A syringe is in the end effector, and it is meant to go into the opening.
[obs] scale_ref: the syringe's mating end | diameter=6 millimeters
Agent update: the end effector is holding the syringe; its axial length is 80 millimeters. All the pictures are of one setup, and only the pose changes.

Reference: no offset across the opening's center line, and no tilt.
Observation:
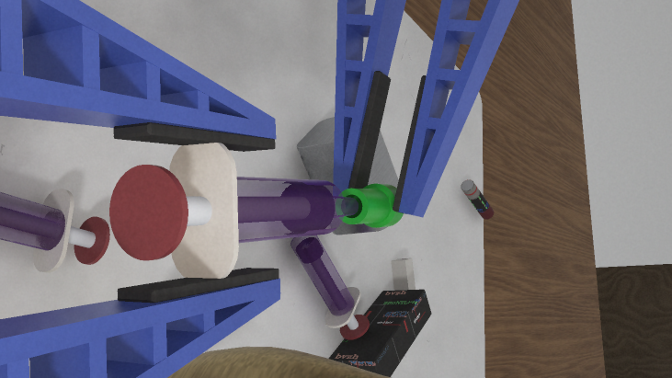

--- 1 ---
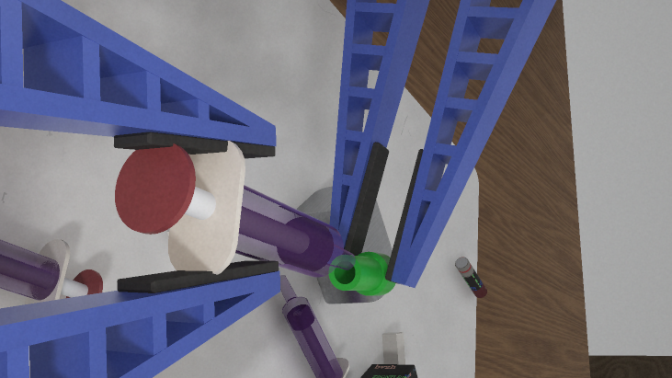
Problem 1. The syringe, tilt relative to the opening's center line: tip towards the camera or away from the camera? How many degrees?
0°

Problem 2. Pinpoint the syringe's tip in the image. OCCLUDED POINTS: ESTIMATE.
(347, 260)

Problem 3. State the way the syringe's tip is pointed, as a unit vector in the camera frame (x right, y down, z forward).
[0.47, 0.24, 0.85]

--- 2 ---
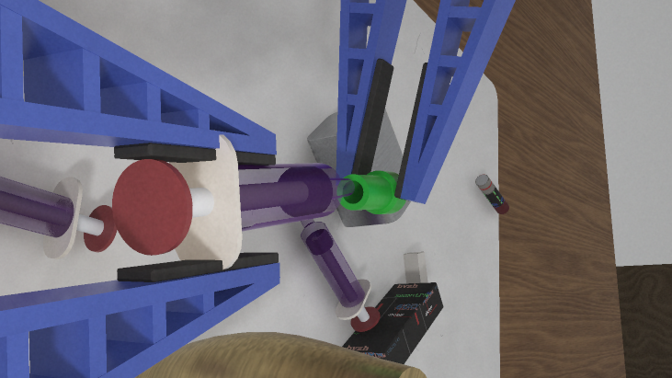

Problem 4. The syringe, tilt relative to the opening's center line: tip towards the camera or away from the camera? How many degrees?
3° away

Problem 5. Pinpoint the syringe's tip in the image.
(346, 187)

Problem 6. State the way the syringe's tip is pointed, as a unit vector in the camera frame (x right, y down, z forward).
[0.48, -0.05, 0.88]

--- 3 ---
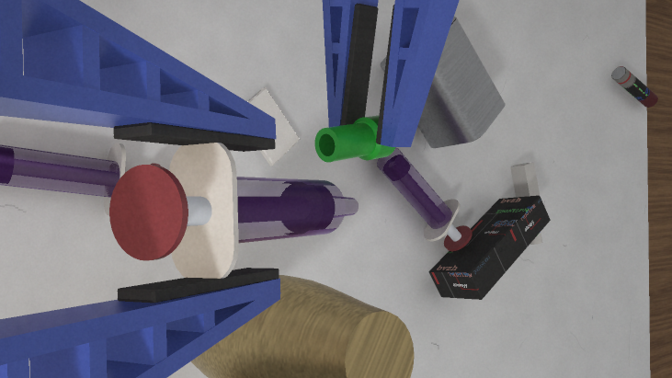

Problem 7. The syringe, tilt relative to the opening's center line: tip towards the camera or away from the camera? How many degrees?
20° away

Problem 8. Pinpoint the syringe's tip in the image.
(350, 206)

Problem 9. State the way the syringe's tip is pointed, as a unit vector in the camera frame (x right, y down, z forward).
[0.50, 0.01, 0.87]

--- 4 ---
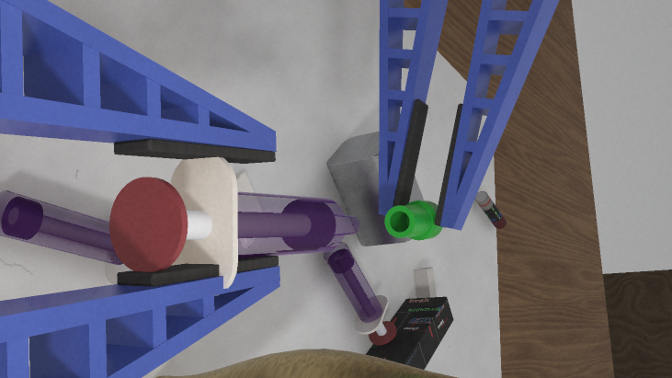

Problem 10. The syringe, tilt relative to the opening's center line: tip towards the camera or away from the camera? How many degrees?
0°

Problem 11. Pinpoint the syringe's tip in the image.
(351, 225)

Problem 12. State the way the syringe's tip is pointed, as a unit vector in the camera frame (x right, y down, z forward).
[0.50, 0.04, 0.86]

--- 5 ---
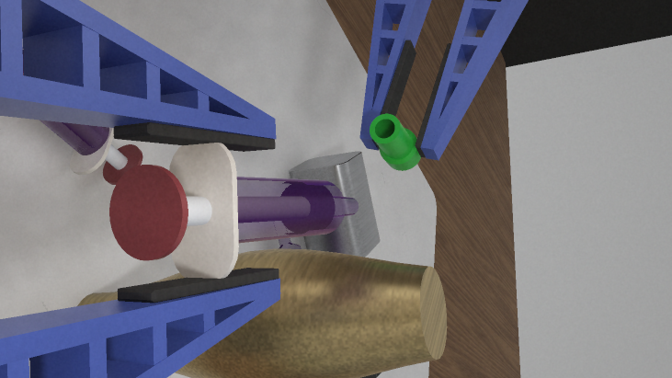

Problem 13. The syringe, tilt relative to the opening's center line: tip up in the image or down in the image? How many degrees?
14° up

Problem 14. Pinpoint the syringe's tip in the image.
(350, 206)

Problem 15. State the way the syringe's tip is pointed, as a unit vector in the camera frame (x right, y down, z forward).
[0.50, 0.01, 0.87]

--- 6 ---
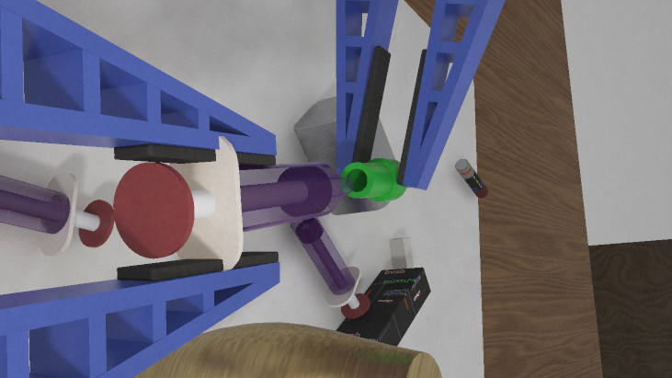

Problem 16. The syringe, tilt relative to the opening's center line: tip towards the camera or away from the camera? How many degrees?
1° away

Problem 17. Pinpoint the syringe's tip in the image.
(345, 185)

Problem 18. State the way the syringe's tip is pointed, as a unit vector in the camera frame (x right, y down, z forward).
[0.47, -0.06, 0.88]

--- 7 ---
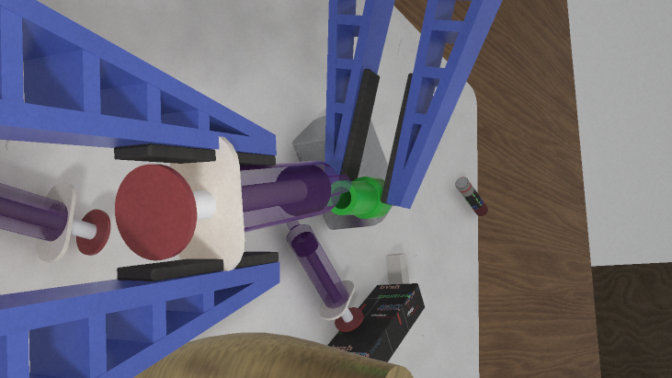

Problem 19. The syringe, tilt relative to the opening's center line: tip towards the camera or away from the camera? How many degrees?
3° away

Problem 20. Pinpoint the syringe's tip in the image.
(343, 183)

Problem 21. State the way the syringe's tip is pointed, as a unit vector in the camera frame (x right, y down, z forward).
[0.46, -0.07, 0.89]
